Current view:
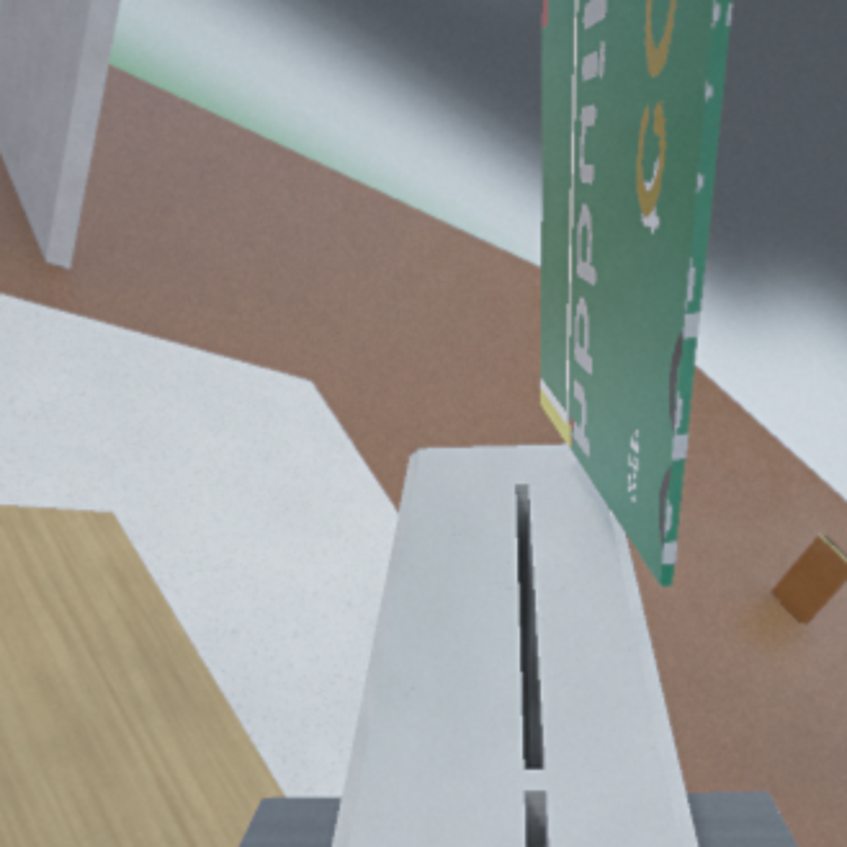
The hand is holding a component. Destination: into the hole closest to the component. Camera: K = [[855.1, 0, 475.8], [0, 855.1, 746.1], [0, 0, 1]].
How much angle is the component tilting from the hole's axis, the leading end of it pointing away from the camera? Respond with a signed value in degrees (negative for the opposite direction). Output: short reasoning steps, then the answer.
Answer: If it were straight, the component would be seen about 67° from end-on
It's seen about 73° from end-on
Its back end leans 73 - 67 = 6° further from the camera, so its leading end points nearer to the camera
Final answer: -6
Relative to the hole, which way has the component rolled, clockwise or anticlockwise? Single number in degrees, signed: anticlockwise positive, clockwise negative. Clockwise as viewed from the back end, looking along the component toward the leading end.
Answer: 7
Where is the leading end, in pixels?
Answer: (588, 471)
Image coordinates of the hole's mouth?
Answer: (526, 594)
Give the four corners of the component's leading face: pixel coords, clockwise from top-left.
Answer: (541, 407), (549, 407), (667, 579), (654, 580)
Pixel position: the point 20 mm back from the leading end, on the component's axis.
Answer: (597, 226)
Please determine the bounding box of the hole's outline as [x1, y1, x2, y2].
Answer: [515, 486, 544, 764]
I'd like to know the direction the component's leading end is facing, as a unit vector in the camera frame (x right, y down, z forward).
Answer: [0.04, 0.82, 0.57]
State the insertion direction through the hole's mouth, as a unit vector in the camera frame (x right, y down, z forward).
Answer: [0.04, 0.75, 0.66]
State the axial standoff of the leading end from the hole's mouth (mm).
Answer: 13.5
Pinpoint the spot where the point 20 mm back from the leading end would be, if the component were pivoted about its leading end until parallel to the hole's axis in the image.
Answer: (600, 229)
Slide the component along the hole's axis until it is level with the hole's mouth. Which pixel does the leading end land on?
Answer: (582, 595)
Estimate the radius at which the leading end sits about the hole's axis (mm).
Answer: 5.8
